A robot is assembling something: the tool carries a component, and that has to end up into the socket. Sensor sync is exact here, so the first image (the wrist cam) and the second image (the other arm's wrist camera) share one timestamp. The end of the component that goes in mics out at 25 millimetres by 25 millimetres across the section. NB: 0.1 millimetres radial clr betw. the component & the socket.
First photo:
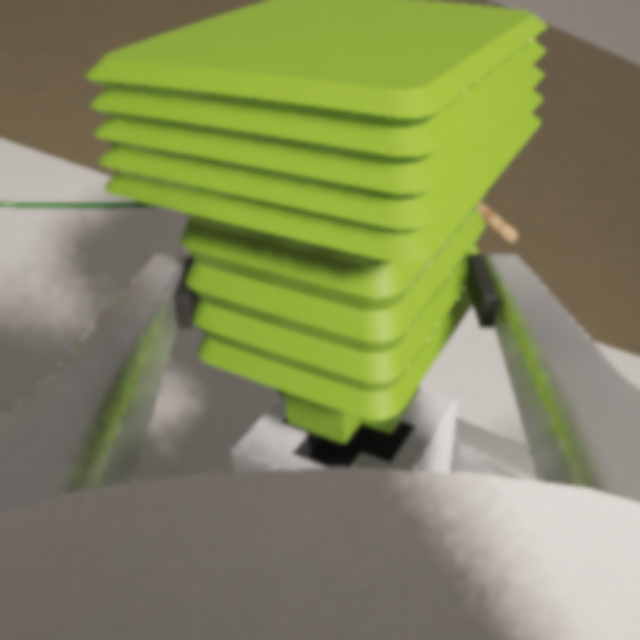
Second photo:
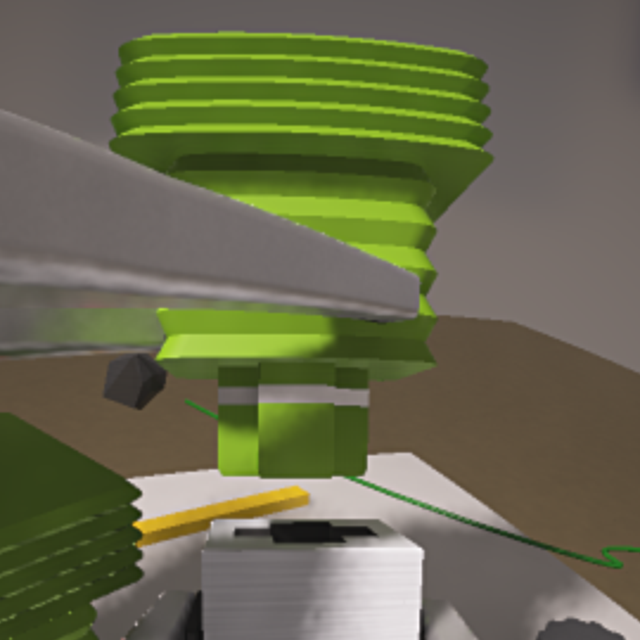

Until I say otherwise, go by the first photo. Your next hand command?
Move the component 0.0029 m farther from the camera. Then slide it straight in.
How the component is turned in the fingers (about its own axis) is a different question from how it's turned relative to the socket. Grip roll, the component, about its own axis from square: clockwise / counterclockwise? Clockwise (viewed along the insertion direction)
Clockwise
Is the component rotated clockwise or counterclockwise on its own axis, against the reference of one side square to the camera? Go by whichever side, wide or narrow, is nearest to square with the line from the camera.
Clockwise
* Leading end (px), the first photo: [347, 396]
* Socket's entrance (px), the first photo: [348, 424]
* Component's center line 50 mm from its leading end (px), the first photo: [341, 154]
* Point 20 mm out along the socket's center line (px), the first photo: [346, 348]
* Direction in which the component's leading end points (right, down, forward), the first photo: [0.03, 0.88, 0.48]
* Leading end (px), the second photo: [290, 474]
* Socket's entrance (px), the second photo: [304, 531]
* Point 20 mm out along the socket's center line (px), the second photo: [305, 419]
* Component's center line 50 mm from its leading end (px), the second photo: [294, 198]
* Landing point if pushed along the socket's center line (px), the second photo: [290, 532]
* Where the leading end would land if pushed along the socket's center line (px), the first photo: [348, 434]
